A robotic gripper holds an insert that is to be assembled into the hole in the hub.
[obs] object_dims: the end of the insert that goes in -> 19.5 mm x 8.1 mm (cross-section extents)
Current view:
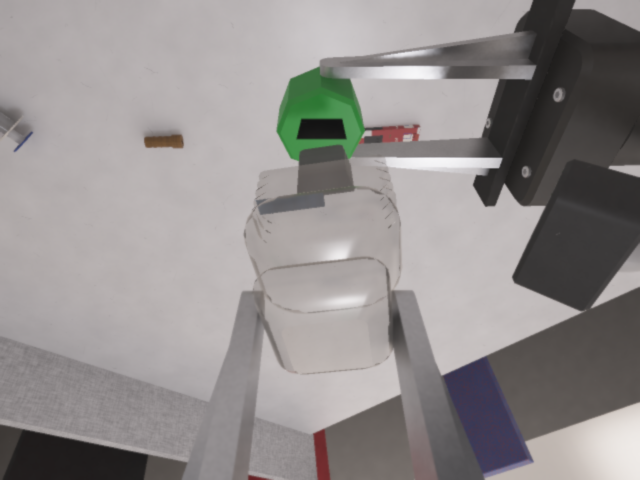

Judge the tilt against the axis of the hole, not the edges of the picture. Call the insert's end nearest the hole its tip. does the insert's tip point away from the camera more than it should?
yes
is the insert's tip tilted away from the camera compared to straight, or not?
yes
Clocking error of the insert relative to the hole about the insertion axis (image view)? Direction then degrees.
CCW 9 deg
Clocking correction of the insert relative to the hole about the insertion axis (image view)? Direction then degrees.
CW 9 deg
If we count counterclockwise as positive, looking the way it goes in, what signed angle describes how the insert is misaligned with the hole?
9°
